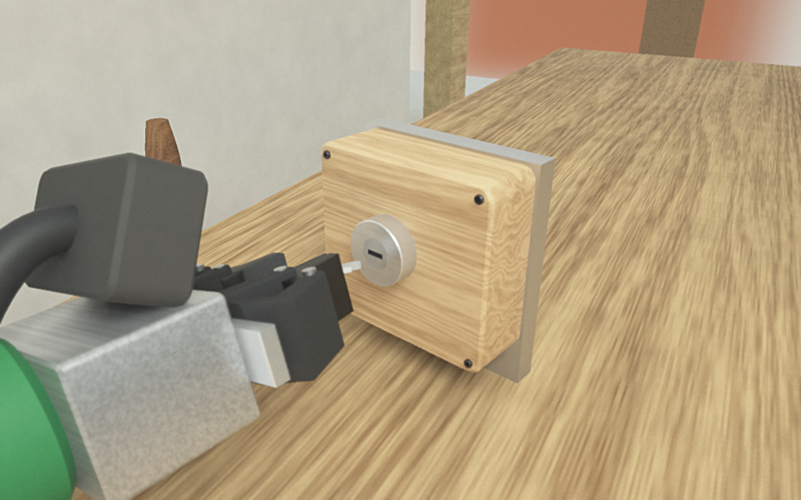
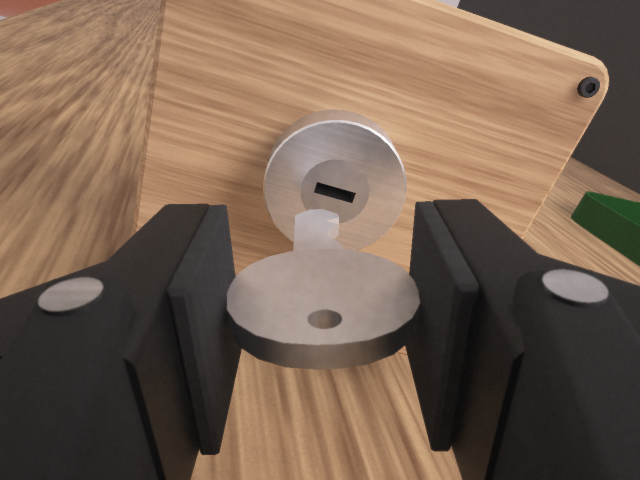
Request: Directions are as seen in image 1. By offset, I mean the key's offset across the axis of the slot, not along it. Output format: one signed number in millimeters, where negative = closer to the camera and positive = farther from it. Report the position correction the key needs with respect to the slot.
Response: -4.1

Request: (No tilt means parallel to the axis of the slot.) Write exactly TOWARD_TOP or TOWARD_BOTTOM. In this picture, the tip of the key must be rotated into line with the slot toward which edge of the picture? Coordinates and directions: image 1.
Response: TOWARD_TOP

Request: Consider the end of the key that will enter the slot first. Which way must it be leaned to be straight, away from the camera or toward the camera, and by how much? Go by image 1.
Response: Toward the camera, 3°

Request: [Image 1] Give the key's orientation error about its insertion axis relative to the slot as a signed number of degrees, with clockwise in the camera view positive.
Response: -18°

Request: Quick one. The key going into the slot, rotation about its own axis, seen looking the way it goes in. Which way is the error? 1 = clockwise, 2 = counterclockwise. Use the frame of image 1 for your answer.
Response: 2

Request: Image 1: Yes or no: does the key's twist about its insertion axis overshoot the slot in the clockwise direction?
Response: No
